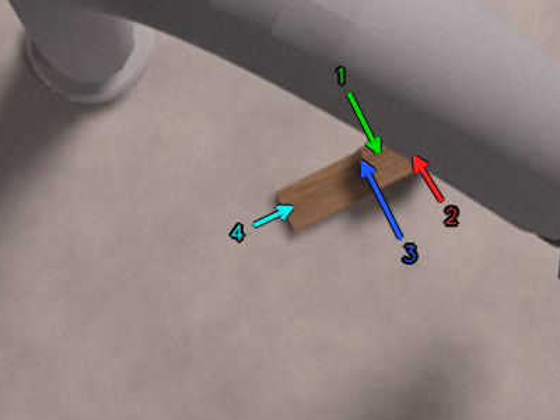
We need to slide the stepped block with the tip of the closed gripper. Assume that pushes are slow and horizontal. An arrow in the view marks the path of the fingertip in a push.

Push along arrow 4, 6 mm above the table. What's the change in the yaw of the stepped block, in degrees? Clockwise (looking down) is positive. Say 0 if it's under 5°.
0
